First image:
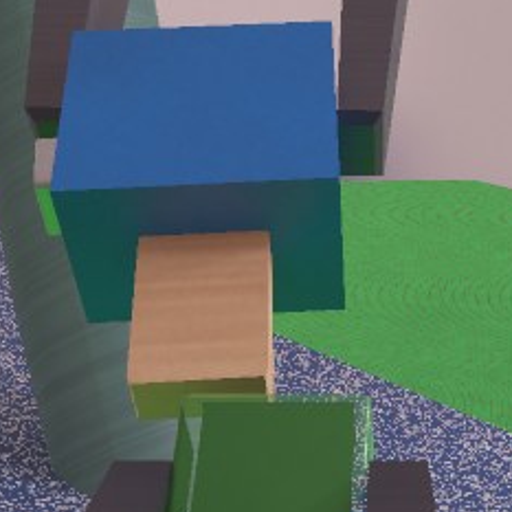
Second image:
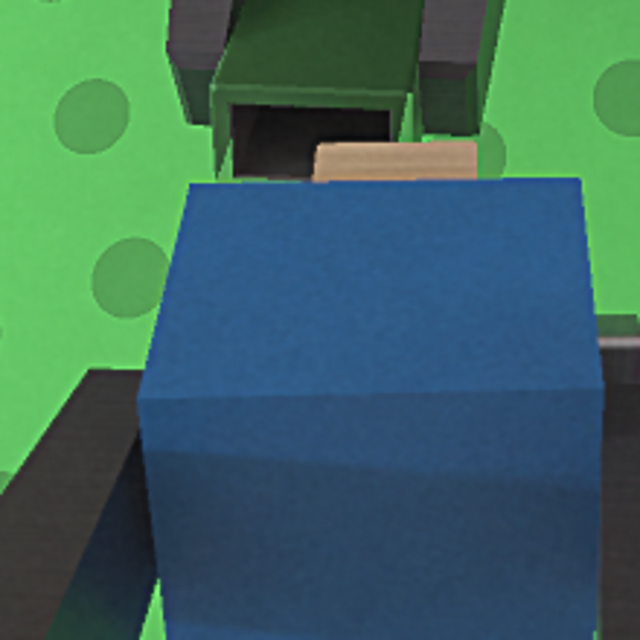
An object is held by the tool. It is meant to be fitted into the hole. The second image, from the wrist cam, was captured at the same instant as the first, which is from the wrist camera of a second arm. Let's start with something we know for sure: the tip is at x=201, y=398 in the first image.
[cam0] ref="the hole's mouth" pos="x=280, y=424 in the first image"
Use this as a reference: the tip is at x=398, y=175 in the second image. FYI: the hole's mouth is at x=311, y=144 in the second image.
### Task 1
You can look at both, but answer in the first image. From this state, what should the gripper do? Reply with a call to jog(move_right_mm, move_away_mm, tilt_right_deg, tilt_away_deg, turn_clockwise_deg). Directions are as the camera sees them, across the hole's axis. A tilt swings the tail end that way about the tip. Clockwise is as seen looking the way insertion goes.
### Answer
jog(8.7, -2.2, 4, -1, 1)
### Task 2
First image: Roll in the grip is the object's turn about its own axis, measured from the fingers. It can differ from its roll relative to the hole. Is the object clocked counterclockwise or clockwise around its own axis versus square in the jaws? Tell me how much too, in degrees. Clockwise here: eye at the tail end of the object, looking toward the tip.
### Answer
0°
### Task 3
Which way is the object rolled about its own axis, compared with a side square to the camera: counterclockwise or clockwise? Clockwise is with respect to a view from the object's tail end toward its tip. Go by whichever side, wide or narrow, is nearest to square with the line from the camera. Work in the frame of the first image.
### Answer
clockwise
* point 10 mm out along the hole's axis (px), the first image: x=286, y=344
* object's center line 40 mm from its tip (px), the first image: x=212, y=129
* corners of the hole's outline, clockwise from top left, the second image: x=231, y=105, x=388, y=111, x=389, y=182, x=235, y=176
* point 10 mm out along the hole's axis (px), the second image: x=294, y=203
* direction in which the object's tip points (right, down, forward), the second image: [-0.05, -0.44, 0.89]
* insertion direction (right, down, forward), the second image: [0.03, -0.44, 0.90]
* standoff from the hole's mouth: 4 mm
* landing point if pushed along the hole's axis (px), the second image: x=402, y=154
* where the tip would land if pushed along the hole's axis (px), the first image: x=197, y=427
